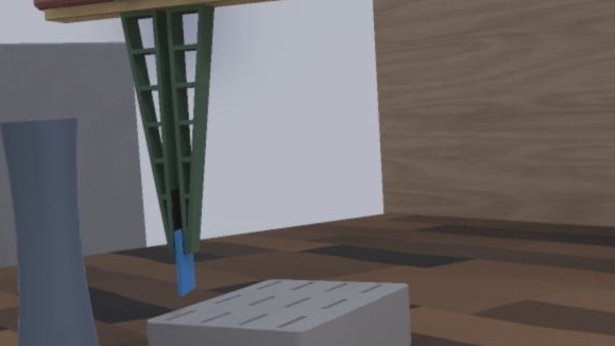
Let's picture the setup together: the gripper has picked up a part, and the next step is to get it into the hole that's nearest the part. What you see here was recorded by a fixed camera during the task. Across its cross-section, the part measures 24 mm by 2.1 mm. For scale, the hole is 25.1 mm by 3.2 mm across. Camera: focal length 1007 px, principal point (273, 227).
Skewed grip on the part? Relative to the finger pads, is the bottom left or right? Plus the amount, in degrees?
0°
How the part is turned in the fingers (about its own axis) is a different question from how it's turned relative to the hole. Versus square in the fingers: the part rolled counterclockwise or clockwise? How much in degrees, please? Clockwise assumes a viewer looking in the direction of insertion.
counterclockwise, 10°
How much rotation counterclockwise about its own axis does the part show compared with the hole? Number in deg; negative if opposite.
21
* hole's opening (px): (180, 315)
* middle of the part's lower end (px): (187, 291)
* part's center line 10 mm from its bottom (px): (185, 272)
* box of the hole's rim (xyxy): [162, 310, 197, 320]
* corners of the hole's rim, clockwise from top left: (162, 320), (192, 310), (197, 310), (167, 320)
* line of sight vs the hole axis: 79°
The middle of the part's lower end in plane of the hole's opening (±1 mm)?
no
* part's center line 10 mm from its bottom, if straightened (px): (185, 272)
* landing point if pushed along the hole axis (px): (188, 313)
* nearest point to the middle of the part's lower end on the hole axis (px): (178, 294)
